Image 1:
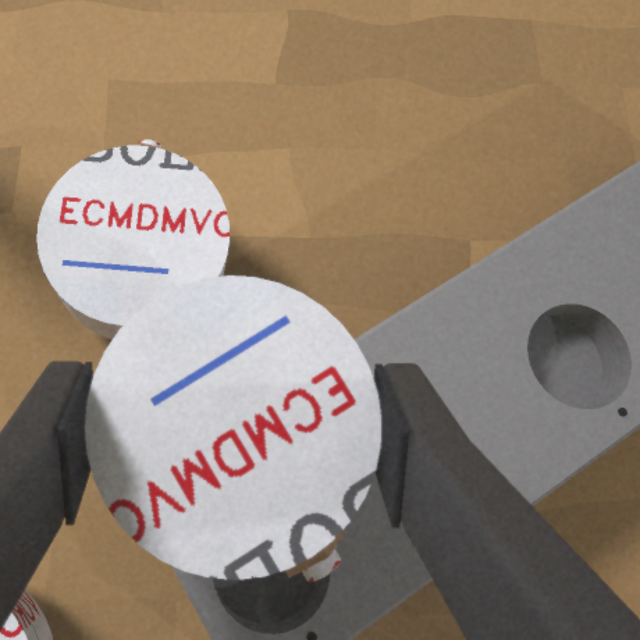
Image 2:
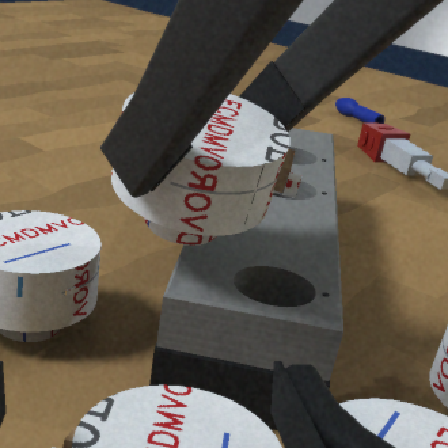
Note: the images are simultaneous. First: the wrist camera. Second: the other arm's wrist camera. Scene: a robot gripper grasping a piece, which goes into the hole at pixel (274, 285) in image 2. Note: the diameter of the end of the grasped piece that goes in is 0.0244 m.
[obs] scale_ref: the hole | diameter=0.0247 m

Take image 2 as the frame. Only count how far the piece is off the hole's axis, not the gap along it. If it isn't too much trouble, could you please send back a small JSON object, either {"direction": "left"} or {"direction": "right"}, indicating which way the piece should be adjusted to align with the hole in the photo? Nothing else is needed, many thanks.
{"direction": "right"}
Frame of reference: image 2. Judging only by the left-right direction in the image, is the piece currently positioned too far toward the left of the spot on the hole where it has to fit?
Yes
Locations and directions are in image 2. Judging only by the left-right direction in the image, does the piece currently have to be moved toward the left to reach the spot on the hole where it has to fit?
No
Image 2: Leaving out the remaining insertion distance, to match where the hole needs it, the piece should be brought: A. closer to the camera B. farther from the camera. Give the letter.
A
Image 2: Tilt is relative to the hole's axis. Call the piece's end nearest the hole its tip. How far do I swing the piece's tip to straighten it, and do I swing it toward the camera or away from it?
9°, toward the camera
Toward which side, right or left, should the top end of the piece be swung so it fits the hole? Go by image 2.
left
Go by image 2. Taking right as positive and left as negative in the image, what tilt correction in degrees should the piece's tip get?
6°
